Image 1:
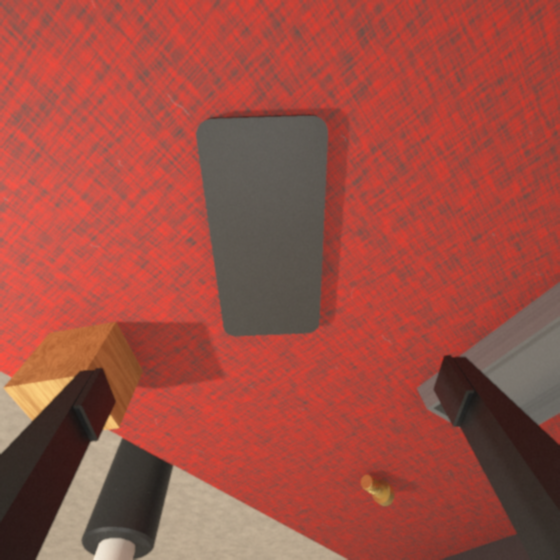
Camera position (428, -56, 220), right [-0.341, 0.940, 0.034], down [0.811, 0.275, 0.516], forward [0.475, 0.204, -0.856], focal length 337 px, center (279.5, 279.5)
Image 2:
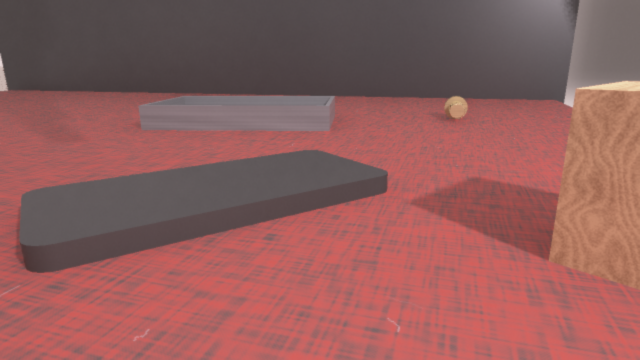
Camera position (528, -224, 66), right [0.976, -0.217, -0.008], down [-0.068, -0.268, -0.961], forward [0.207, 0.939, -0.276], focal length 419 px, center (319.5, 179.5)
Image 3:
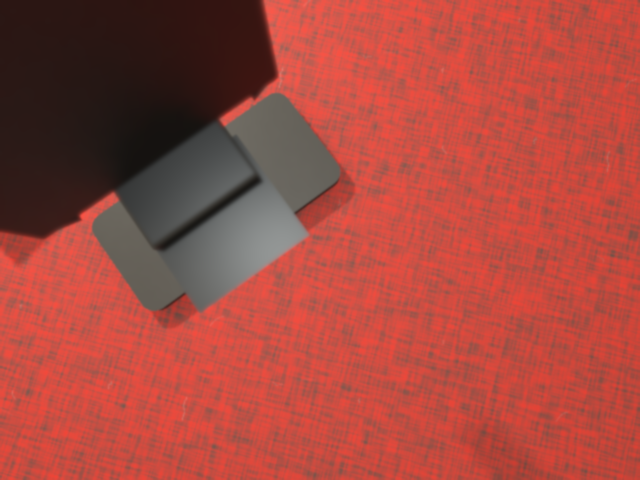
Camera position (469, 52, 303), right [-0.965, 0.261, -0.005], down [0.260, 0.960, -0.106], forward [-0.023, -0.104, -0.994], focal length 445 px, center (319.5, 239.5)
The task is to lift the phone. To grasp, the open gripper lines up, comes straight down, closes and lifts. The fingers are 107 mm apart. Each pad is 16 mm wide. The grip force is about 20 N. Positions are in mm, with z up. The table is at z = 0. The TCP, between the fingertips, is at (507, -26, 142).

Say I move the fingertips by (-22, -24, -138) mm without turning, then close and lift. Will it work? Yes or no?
Yes

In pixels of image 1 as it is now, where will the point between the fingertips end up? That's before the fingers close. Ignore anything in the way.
(247, 178)
